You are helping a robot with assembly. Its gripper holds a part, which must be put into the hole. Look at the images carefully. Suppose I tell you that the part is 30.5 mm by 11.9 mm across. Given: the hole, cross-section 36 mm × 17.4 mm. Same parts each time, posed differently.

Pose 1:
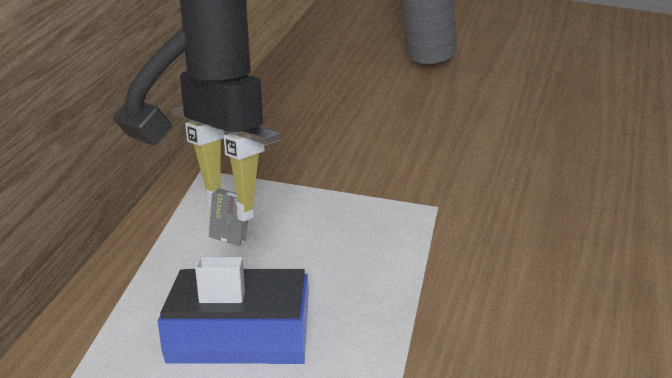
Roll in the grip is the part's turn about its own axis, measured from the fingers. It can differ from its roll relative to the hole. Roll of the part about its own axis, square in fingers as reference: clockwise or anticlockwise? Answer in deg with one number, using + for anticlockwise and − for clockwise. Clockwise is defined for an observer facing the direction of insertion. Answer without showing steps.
24

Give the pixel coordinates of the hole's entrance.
(219, 262)

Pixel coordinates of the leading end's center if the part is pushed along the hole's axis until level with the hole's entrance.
(228, 256)

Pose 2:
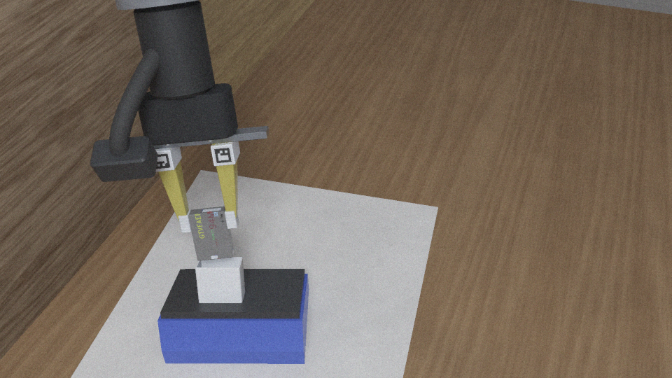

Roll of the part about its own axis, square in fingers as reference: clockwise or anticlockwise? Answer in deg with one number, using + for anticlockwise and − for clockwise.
3

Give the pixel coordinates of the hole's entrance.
(219, 262)

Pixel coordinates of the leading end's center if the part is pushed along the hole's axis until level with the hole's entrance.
(216, 264)

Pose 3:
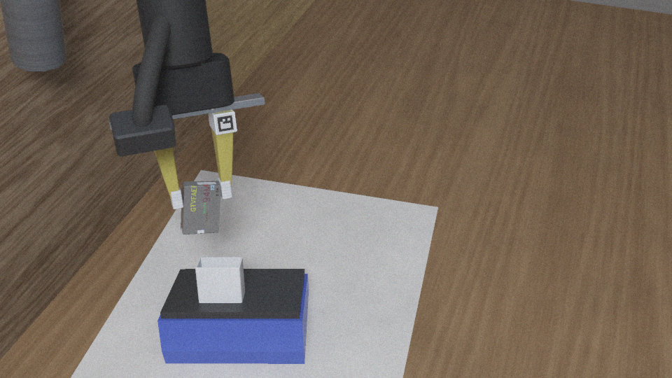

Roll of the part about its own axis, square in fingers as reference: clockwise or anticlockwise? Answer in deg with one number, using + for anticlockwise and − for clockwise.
0

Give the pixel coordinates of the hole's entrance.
(219, 262)

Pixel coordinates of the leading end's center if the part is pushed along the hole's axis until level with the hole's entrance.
(202, 263)

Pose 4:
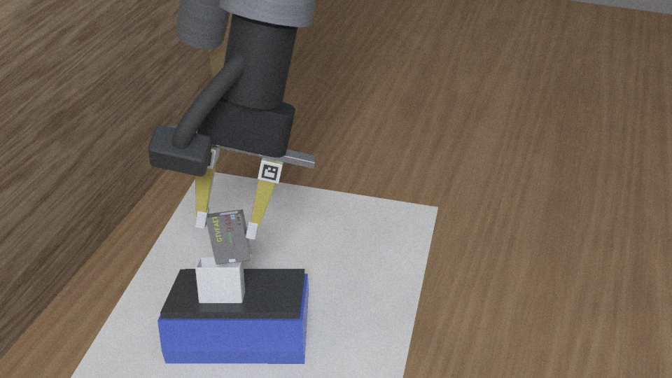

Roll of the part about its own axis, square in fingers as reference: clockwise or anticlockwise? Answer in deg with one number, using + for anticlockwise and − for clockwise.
-1

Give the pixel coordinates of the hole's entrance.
(219, 262)

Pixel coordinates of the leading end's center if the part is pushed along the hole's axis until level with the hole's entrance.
(234, 262)

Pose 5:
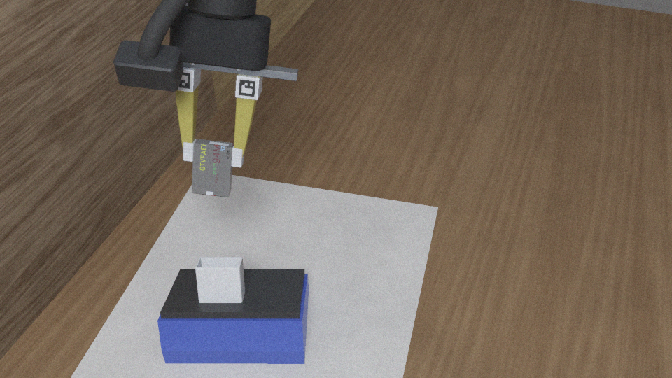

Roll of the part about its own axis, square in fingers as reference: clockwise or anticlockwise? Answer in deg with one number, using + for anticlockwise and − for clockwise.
0

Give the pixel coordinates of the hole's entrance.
(219, 262)

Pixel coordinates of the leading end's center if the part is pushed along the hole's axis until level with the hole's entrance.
(218, 266)
